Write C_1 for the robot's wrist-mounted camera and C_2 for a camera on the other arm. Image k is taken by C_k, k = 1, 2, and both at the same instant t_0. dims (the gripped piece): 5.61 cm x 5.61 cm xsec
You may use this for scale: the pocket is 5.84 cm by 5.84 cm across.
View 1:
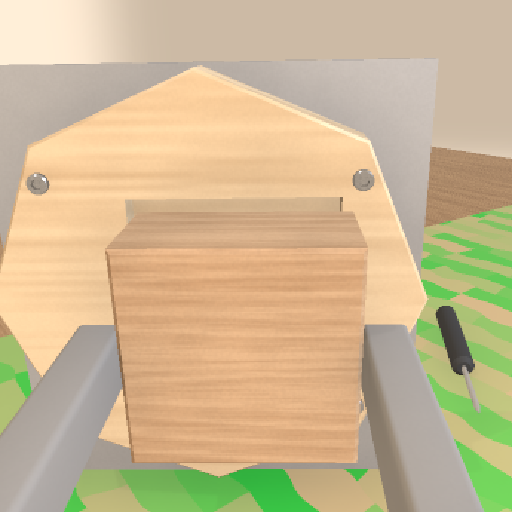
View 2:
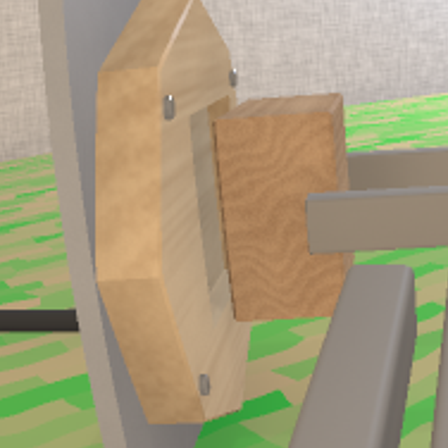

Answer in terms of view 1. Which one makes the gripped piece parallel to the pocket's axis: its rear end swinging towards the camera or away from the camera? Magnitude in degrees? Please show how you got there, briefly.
Leading end at (248, 309)
30 mm back along its center line: (240, 361)
If it were straight, that would be at (240, 361)
The difference has a component of 0.0 px towards the camera
At about 3.78 px/mm, that's 0.0 / 3.78 = 0.0 mm
Its rear end leans asin(0.0 / 30) = 0° that way
Answer: 0°
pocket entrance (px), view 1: (237, 298)
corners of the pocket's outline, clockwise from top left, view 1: (124, 199), (342, 197), (337, 386), (145, 387)
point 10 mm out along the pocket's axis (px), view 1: (234, 313)
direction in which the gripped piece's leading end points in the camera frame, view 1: [0.02, -0.38, 0.92]
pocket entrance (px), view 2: (220, 201)
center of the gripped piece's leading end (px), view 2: (238, 201)
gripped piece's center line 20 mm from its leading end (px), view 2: (304, 197)
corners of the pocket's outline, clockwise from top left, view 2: (188, 115), (229, 94), (246, 267), (213, 329)
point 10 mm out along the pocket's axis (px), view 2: (253, 199)
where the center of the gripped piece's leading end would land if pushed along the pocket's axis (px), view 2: (222, 202)
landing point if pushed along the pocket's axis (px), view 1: (249, 302)
